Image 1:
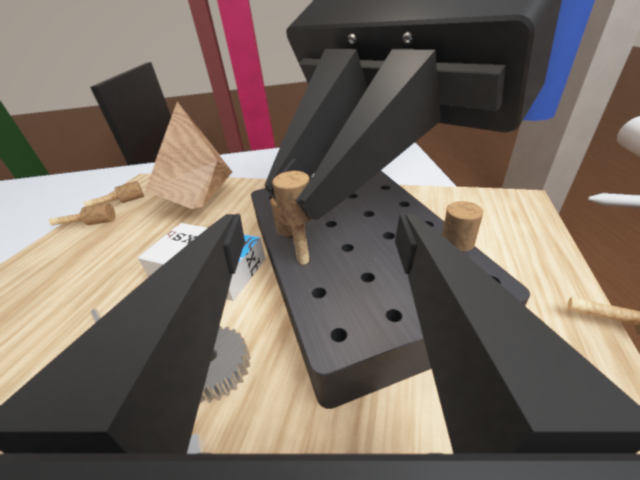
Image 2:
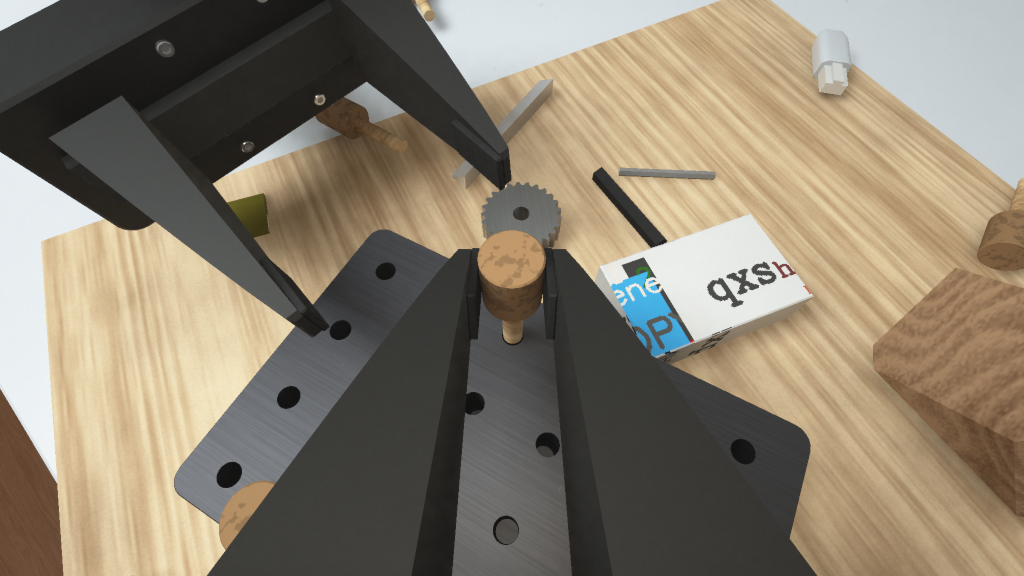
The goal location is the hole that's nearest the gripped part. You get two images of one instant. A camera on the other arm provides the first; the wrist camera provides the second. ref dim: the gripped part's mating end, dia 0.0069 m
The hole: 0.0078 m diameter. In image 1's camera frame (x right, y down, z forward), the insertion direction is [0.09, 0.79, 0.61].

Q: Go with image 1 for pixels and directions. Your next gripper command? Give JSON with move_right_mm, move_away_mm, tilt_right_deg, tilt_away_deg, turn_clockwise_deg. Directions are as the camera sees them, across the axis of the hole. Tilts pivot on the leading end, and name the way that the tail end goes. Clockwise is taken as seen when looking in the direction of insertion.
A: {"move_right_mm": 0.2, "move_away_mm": 0.1, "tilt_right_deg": 0, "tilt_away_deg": 0, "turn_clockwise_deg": 0}
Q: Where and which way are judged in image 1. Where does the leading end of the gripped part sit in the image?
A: (303, 260)
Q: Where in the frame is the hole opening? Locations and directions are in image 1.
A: (303, 260)
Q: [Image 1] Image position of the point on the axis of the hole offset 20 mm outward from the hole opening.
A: (299, 233)
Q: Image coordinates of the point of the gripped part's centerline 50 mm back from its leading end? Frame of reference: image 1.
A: (291, 183)
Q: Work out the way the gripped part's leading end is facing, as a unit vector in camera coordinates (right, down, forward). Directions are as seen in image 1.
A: [0.09, 0.79, 0.61]
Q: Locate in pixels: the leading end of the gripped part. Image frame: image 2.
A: (512, 334)
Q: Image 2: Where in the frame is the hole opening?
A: (512, 335)
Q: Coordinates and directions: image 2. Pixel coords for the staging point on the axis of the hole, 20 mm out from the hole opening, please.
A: (512, 311)
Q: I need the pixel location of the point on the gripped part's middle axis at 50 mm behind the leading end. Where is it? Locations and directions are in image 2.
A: (511, 262)
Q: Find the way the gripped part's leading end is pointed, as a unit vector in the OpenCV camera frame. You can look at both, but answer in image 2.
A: [0.01, 0.47, 0.88]
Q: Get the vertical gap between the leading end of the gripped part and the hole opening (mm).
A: 0 mm
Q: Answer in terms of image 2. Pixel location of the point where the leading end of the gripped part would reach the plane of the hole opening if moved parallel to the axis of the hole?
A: (512, 334)
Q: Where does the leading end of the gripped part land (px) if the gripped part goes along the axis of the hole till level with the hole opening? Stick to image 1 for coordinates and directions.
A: (303, 260)
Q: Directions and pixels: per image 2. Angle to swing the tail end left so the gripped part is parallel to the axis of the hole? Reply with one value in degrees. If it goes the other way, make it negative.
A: -0.2
